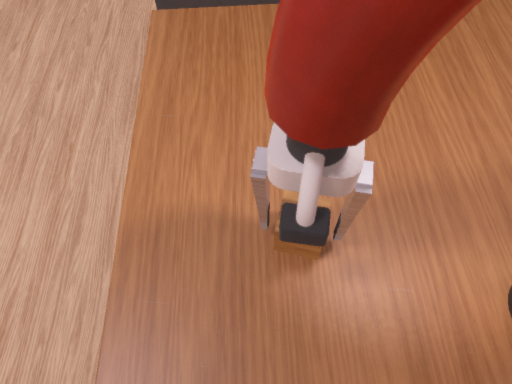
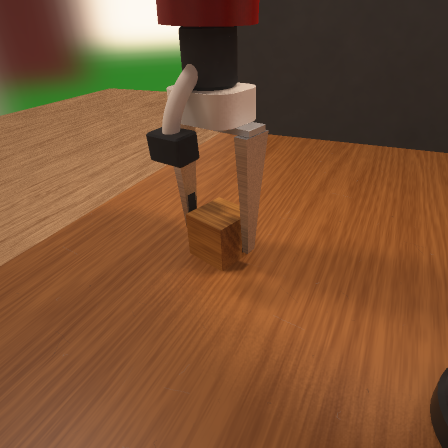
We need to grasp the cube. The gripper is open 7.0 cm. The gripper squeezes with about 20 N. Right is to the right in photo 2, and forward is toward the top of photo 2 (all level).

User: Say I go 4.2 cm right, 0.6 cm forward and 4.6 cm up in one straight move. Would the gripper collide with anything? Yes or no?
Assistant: Yes
